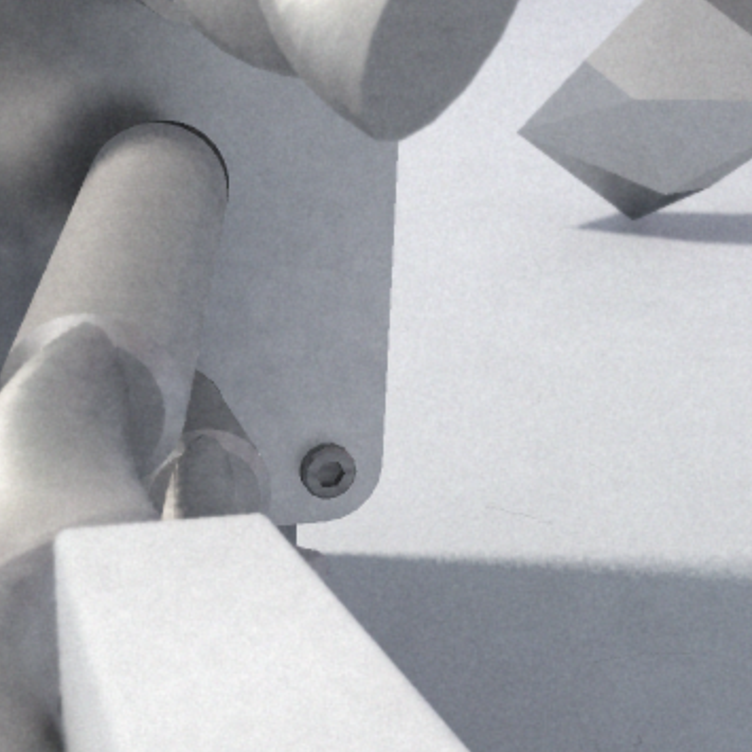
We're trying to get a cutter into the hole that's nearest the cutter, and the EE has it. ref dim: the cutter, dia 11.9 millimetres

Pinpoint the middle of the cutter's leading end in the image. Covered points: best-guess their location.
[157, 190]
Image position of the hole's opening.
[161, 191]
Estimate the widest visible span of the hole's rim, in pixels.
142 px
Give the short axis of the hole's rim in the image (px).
133 px
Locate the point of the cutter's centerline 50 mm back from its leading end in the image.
[76, 449]
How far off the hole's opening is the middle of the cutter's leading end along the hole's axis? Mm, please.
Can't tell exactly when looking along the axis: roughly 0 to 13 mm. A look from the side would help.
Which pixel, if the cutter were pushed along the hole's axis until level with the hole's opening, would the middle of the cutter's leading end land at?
[145, 176]
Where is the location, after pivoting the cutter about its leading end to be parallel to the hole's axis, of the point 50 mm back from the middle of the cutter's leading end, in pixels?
[300, 357]
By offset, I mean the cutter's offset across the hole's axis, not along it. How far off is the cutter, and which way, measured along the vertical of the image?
1.3 mm toward the top
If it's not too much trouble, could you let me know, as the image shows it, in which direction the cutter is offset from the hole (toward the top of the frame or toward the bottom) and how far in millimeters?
Toward the top of the frame, 1.3 mm
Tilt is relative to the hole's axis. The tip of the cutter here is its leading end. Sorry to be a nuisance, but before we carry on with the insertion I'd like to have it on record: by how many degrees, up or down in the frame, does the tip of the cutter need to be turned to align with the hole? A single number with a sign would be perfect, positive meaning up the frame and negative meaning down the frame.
-7°
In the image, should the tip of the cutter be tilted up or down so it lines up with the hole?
down
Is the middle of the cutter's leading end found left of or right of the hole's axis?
left
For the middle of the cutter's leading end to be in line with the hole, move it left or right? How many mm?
right, 1.5 mm
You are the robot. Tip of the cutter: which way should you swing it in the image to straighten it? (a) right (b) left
b
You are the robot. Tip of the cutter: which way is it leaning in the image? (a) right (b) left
a
